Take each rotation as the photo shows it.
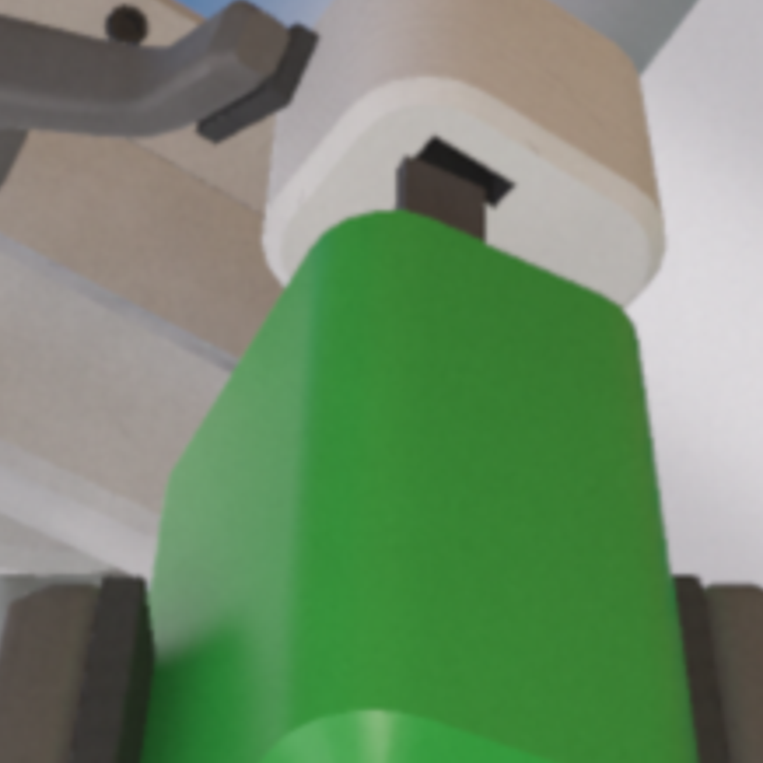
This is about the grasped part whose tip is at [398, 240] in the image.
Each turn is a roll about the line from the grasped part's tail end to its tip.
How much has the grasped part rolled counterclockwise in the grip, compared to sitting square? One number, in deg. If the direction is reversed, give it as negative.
-28
